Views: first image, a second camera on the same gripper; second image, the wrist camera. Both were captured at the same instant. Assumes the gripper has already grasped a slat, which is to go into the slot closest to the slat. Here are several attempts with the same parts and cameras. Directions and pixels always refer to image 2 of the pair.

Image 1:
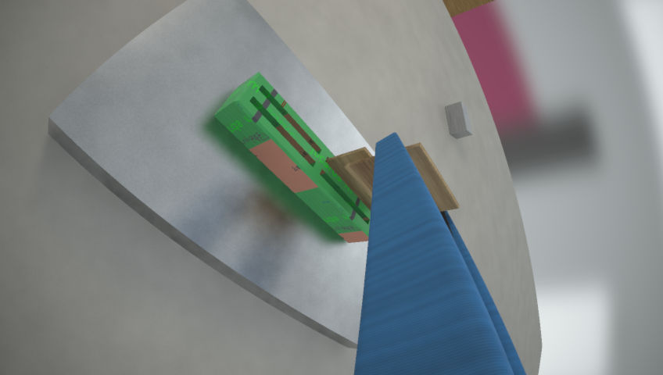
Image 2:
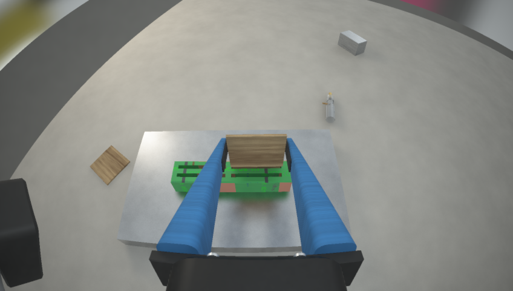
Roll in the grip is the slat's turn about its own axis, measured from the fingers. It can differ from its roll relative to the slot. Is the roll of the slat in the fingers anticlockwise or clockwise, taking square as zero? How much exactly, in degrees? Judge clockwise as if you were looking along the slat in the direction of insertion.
anticlockwise, 0.7°
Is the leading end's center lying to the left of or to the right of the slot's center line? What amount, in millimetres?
right, 0.2 mm

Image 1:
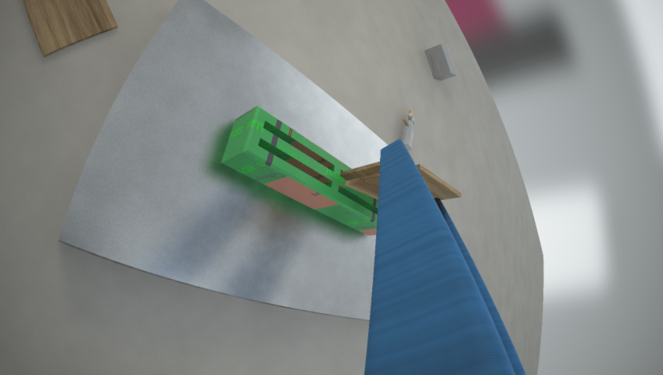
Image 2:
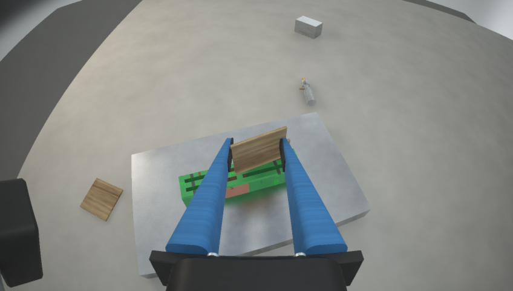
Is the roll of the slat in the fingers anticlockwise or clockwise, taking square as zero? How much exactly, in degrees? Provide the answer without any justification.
anticlockwise, 23.0°
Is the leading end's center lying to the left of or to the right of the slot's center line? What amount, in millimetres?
left, 7.3 mm

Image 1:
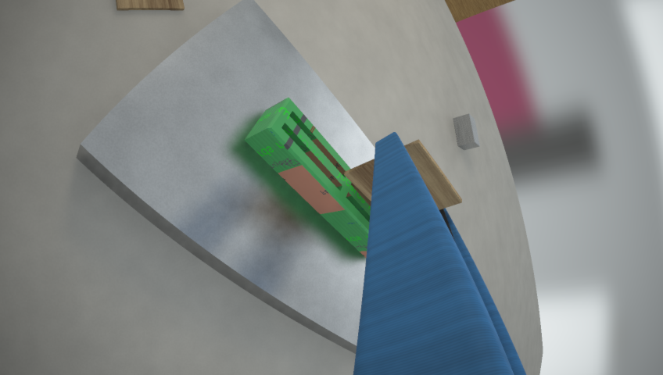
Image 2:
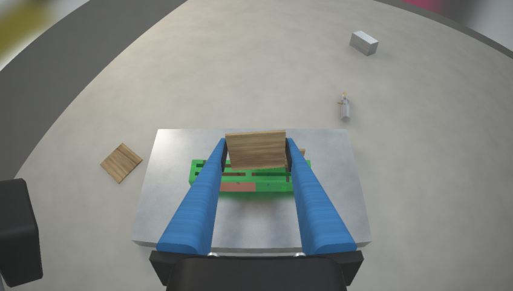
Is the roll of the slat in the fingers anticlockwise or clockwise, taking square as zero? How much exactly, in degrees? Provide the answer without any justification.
anticlockwise, 2.0°
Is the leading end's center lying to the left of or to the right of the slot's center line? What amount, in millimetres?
left, 17.6 mm

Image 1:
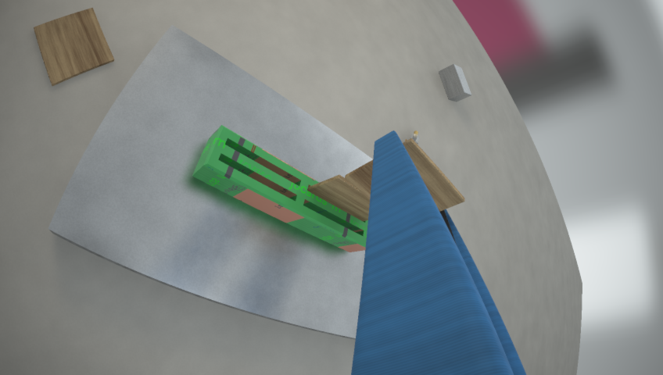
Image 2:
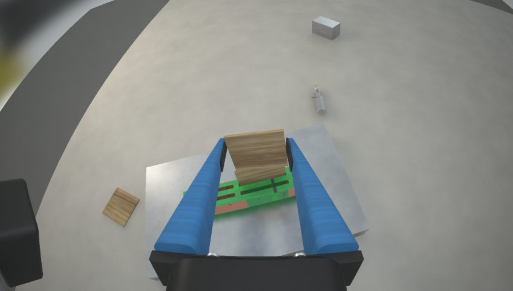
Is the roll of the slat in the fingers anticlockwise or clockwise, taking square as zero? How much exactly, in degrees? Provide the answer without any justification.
clockwise, 1.1°
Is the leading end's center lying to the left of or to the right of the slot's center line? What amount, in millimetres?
right, 1.8 mm
